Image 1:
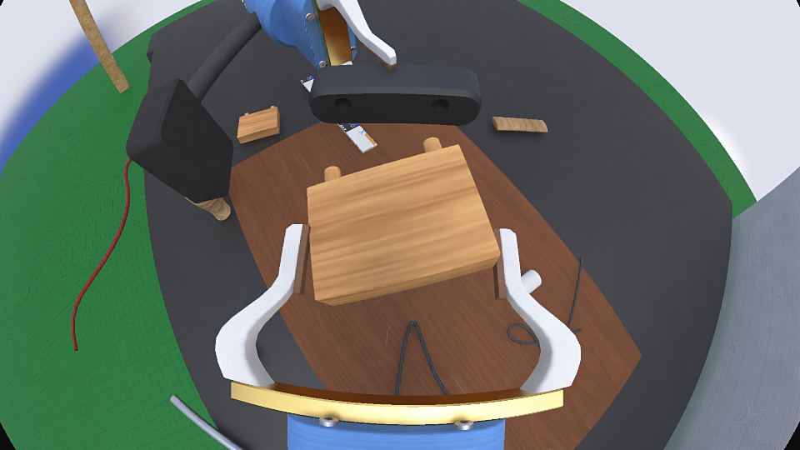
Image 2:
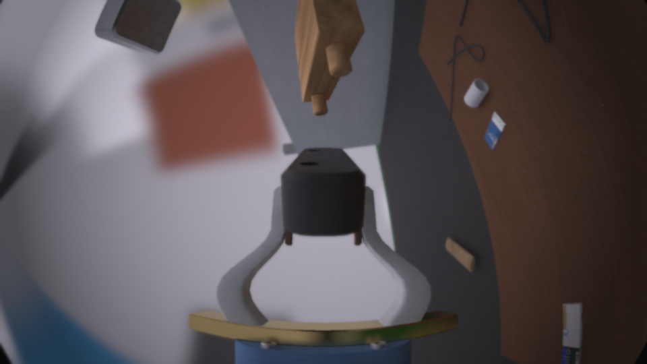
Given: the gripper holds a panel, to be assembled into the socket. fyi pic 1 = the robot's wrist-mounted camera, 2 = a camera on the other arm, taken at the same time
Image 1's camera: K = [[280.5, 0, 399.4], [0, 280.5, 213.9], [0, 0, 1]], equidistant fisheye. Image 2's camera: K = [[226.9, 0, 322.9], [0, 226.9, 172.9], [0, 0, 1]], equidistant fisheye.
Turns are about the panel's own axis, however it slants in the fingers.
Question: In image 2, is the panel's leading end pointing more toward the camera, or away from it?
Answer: toward
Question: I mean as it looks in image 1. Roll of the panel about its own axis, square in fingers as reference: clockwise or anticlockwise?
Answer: anticlockwise
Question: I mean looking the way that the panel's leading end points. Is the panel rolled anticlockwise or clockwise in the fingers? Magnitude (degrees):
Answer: anticlockwise, 11.0°
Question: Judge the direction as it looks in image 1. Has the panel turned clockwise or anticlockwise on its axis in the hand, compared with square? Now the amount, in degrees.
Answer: anticlockwise, 11.0°
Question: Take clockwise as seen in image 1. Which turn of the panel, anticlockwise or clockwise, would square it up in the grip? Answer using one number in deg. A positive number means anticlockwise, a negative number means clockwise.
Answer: -11.0
